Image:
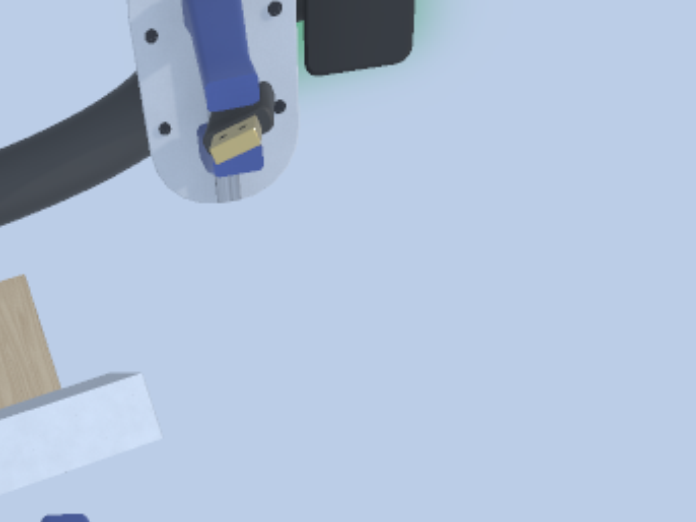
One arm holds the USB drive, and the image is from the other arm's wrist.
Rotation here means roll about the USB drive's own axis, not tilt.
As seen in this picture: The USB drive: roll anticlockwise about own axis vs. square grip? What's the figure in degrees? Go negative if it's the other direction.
18.3
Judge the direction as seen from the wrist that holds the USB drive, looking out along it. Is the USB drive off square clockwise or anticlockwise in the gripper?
Clockwise
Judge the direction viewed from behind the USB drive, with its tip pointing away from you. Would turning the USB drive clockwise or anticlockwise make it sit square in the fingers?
Anticlockwise
